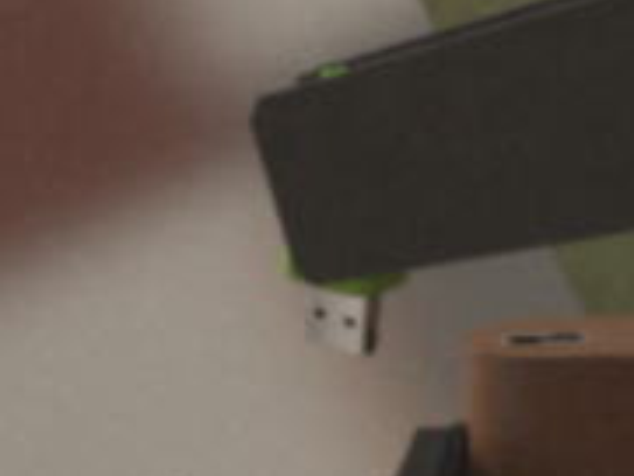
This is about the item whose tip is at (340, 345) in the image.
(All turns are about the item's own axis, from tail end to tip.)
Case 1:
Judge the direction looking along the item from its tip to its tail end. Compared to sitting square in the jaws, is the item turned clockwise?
No
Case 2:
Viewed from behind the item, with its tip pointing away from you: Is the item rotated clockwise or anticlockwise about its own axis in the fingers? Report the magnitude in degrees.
24.2 degrees clockwise
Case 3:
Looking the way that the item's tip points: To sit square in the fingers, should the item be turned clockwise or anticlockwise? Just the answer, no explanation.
Anticlockwise
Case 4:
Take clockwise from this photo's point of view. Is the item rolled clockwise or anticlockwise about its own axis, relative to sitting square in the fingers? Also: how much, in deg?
24.2 degrees clockwise
